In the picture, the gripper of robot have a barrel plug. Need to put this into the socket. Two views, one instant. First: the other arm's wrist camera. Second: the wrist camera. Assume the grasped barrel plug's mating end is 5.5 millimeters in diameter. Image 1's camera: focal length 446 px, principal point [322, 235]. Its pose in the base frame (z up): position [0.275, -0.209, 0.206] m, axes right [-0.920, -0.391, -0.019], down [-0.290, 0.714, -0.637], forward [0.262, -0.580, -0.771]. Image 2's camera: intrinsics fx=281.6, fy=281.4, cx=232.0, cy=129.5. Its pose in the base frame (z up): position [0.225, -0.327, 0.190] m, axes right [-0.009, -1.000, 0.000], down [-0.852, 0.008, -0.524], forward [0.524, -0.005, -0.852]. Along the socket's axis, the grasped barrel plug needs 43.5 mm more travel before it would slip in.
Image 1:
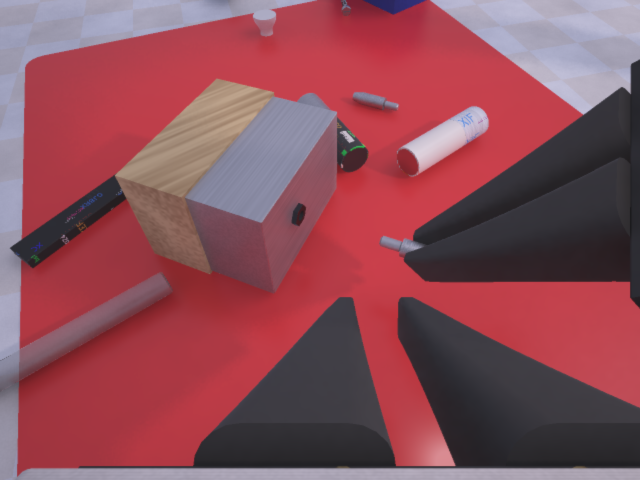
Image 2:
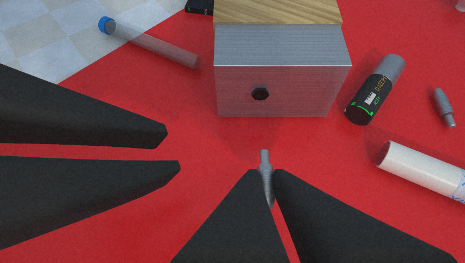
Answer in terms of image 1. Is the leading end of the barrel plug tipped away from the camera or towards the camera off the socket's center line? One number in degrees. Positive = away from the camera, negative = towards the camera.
0.0
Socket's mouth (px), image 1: [301, 215]
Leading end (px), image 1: [380, 240]
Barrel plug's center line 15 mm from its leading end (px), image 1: [409, 249]
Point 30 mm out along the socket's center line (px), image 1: [354, 232]
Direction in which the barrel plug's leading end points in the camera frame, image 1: [-0.92, -0.30, 0.27]
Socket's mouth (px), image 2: [260, 95]
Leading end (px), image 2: [264, 150]
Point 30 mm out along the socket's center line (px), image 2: [262, 131]
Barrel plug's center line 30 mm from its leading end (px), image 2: [267, 197]
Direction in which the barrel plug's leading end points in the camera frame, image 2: [0.00, -0.85, 0.52]
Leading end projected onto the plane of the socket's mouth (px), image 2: [260, 95]
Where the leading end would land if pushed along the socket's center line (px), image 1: [301, 215]
